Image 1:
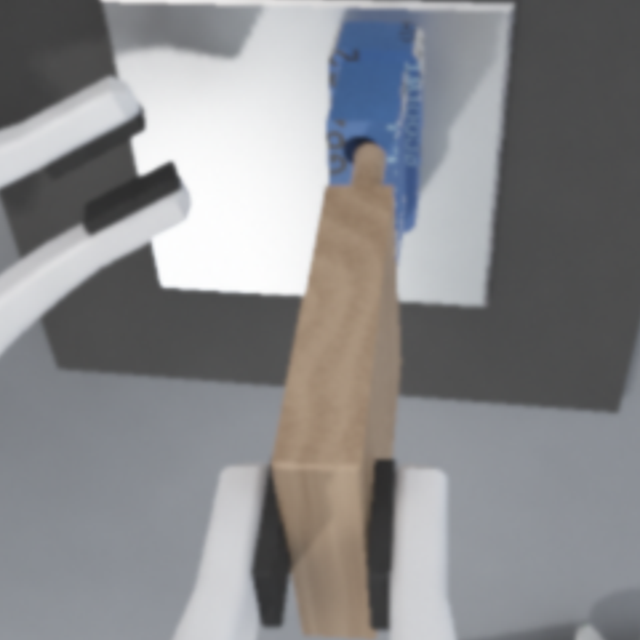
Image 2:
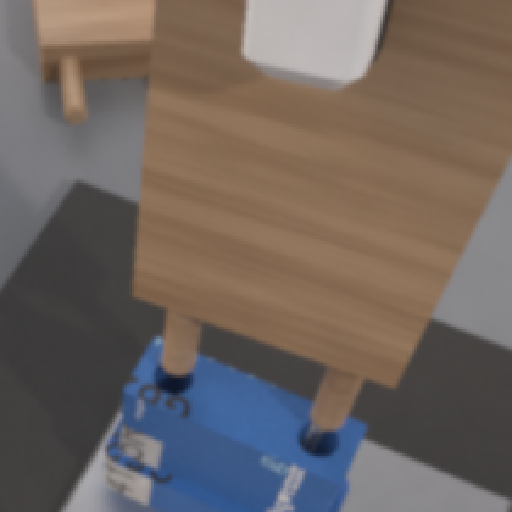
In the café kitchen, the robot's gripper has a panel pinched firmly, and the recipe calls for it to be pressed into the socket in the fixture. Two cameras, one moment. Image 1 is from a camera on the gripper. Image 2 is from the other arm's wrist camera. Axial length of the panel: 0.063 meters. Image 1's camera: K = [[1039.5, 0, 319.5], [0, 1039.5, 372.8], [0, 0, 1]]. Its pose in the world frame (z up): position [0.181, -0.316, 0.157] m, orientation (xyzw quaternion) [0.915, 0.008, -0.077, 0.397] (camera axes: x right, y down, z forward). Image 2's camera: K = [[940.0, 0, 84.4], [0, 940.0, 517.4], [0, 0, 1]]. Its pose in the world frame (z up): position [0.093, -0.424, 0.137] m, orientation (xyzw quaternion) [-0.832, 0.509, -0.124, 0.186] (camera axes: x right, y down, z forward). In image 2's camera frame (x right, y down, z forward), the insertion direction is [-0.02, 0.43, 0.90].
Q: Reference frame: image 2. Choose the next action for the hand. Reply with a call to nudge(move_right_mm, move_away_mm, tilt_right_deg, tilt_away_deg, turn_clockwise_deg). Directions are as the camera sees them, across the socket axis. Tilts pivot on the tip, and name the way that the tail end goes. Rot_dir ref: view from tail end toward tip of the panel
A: nudge(-0.1, -2.0, 1, -2, 2)
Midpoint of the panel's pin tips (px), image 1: (374, 214)
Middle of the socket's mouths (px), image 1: (362, 209)
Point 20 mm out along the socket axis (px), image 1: (345, 297)
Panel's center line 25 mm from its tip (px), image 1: (359, 325)
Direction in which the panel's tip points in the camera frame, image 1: [0.12, -0.71, 0.70]
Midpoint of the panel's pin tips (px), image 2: (250, 391)
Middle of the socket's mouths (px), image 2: (244, 408)
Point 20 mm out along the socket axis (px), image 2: (274, 313)
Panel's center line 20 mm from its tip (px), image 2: (279, 288)
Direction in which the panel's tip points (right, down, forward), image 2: [-0.01, 0.47, 0.88]
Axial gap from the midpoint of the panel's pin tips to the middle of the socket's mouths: 1.3 mm
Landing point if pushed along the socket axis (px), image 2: (249, 396)
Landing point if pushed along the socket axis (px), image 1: (375, 209)
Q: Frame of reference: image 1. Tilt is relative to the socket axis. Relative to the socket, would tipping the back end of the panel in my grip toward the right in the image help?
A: No
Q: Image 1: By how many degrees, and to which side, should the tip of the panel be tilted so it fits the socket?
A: 2° to the right
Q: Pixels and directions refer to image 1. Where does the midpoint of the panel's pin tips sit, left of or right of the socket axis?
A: Right
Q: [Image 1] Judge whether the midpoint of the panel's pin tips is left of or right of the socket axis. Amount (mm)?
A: 1.9 mm right
